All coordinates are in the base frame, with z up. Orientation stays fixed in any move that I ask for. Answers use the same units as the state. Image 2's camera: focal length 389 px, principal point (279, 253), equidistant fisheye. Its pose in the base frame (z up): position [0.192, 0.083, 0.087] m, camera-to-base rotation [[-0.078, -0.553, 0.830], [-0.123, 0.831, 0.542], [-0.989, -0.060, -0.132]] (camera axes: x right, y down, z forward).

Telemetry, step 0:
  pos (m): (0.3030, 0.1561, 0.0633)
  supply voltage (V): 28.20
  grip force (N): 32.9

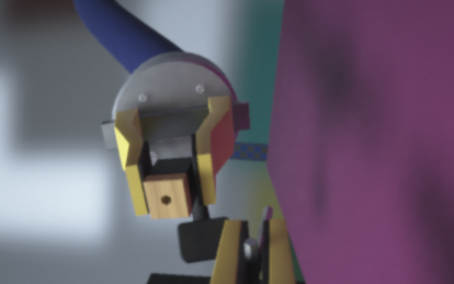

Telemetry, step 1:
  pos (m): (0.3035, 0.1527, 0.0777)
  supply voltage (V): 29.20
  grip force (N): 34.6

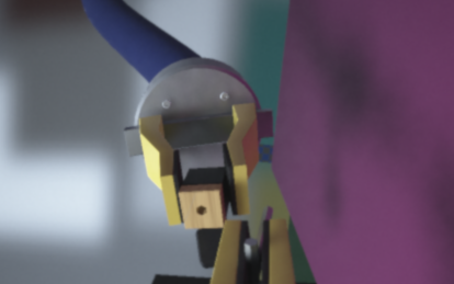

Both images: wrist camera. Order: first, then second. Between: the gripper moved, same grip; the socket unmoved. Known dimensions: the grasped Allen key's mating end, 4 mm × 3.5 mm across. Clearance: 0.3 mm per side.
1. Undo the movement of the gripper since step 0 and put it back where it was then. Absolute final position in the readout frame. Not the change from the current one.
(0.3030, 0.1561, 0.0633)

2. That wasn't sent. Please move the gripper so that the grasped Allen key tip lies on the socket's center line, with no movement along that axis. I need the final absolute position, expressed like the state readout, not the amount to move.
(0.3053, 0.1572, 0.1038)
